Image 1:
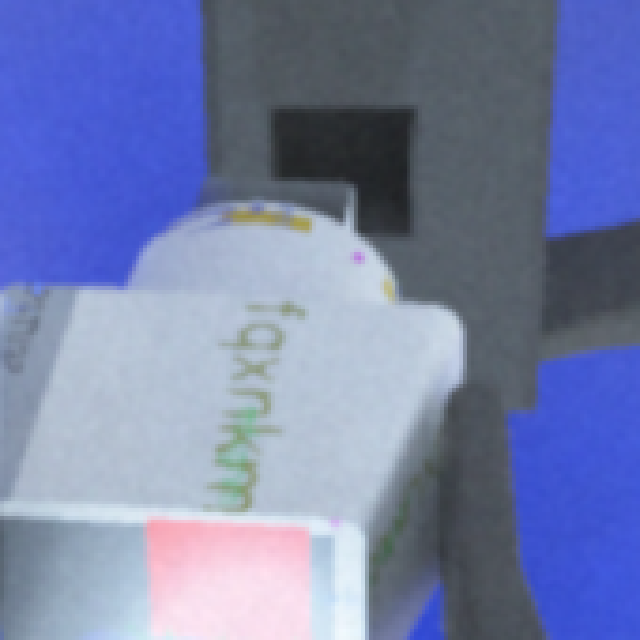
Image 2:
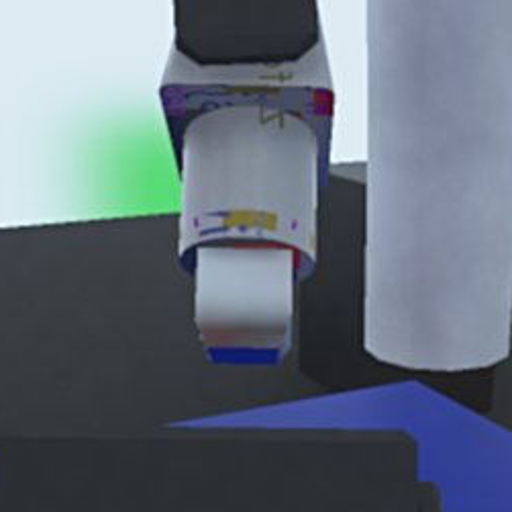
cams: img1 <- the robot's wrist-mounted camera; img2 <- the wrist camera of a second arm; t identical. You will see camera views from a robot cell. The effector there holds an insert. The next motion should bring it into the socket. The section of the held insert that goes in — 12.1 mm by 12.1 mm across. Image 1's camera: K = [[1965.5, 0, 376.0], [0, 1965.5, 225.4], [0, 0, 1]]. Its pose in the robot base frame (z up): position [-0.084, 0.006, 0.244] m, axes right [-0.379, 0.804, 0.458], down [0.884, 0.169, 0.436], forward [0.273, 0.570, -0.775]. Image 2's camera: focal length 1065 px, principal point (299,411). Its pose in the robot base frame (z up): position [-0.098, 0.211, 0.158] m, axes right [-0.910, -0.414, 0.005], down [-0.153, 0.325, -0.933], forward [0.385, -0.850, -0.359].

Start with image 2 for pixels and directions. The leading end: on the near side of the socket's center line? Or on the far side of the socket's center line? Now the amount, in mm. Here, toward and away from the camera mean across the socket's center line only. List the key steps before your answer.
Image 2: leading end at (244,356), socket at (236,439)
Image 1: leading end at (285,229), socket at (342,173)
Let g be the gap along the axis, d the offset away from image 2's camera, and s the offset to the right in image 2
s ≈ 0.8 mm
In image 2 it looks 10.9 mm out along the axis: 1.0 g - 0.08 d = 10.9
In image 1 it looks -4.6 mm across the axis (right is positive): -1.0 d - 0.08 s = -4.6
Solving: g = 11.3 mm, d = 4.5 mm
Answer: 4.5 mm to the far side
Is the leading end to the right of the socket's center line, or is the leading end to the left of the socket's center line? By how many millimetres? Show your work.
Leading end at (244,356), socket at (236,439)
Gap along the axis ≈ 11.4 mm
Pushed straight in, it lands at (242,442)
Its miss has a component of 6.1 px right
Scale that way ≈ 7.81 px/mm
Offset = 6.1 / 7.81 = 0.8 mm
Answer: 0.8 mm right
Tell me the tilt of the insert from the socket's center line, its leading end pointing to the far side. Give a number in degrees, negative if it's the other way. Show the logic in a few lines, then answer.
Leading end at (244,356)
30 mm back along its center line: (250,142)
If it were straight, that would be at (248,134)
The difference has a component of 7.0 px to the far side
At about 2.67 px/mm, that's 7.0 / 2.67 = 2.6 mm
Its back end leans asin(2.6 / 30) = 5° that way, so its leading end points to the near side
Answer: -5
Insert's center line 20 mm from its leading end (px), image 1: (250,356)
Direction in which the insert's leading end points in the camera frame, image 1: [0.09, -0.47, 0.88]
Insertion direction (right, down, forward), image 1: [0.00, -0.48, 0.88]
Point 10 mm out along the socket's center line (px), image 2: (238,360)
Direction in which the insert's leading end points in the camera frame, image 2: [-0.02, 0.98, -0.19]
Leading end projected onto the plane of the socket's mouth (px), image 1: (290,167)
